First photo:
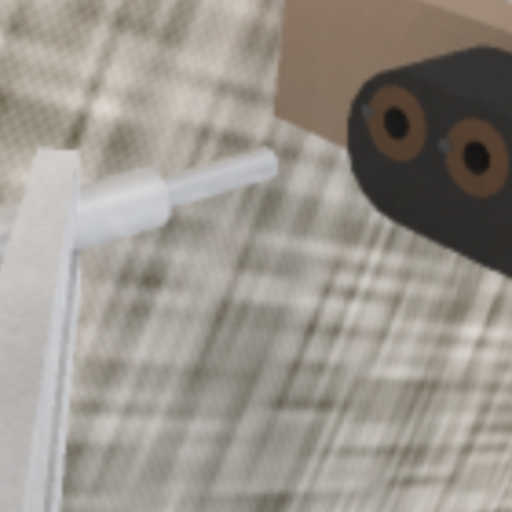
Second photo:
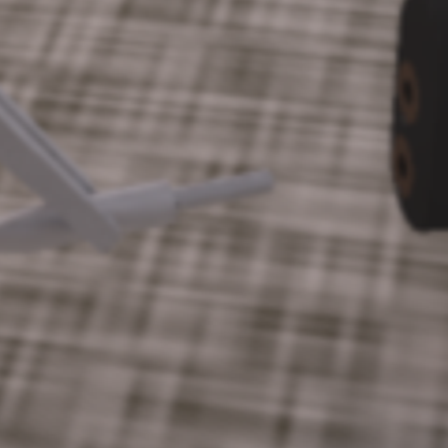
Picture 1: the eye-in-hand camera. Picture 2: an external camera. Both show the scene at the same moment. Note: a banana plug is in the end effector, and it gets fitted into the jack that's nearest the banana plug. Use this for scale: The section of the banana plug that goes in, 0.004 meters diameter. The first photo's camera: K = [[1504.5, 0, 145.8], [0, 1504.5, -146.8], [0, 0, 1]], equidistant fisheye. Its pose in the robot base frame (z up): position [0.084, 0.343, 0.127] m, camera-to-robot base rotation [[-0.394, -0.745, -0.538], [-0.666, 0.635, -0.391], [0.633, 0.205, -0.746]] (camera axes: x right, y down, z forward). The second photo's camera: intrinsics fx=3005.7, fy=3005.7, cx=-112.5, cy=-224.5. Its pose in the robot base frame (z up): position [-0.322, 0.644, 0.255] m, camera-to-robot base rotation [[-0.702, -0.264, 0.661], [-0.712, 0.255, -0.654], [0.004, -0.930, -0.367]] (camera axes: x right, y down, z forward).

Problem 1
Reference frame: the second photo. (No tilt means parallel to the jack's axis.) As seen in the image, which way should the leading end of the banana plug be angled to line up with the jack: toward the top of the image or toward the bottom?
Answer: bottom

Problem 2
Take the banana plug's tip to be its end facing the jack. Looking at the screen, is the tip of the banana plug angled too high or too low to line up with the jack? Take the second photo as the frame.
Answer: Too high

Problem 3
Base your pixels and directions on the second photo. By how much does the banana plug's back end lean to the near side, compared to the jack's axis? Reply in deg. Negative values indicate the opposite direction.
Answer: 1
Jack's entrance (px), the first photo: (396, 123)
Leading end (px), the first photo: (272, 161)
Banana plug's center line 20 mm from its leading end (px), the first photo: (138, 200)
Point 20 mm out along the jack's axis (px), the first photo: (292, 154)
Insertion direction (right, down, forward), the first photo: [0.77, -0.08, 0.63]
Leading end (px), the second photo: (272, 180)
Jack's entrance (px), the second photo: (402, 166)
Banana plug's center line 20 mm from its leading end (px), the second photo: (158, 203)
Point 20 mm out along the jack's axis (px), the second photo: (288, 174)
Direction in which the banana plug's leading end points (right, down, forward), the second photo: [0.97, -0.17, 0.17]
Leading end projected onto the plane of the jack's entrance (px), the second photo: (403, 170)
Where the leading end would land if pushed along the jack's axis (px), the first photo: (392, 124)
